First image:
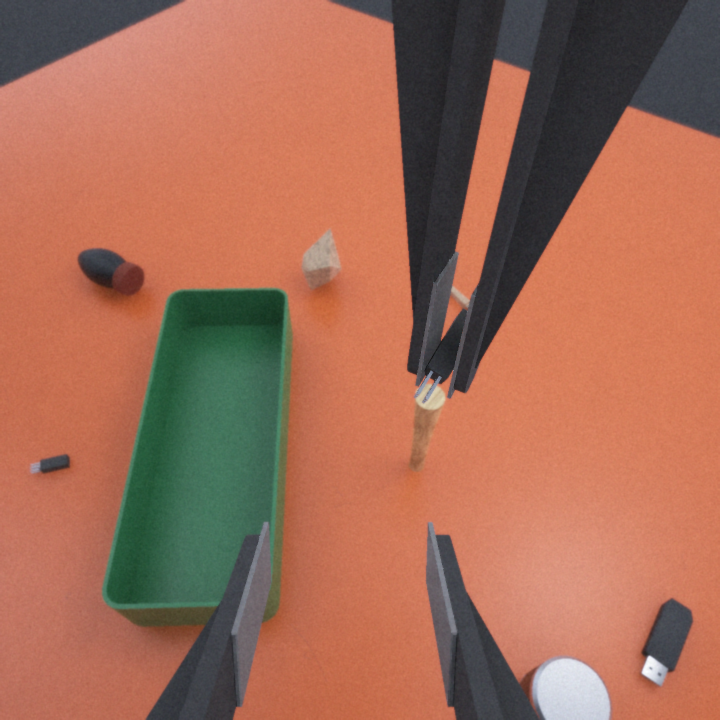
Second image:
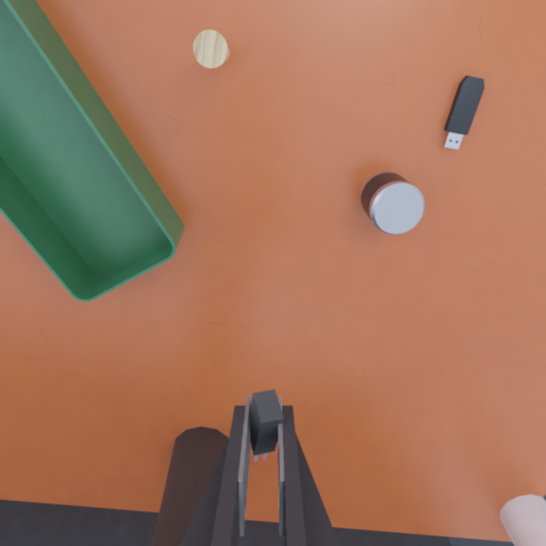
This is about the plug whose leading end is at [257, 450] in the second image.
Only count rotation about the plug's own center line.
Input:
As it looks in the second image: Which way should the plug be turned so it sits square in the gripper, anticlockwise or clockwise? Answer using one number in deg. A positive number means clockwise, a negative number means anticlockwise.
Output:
15
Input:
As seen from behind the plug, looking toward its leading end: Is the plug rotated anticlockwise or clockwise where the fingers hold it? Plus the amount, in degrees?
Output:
anticlockwise, 15 degrees
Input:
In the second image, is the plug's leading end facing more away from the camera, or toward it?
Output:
away
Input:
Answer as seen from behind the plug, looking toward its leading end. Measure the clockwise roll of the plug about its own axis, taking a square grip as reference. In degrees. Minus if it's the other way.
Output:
-15
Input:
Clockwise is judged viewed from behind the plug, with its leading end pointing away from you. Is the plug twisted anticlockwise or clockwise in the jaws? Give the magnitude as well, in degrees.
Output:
anticlockwise, 15 degrees
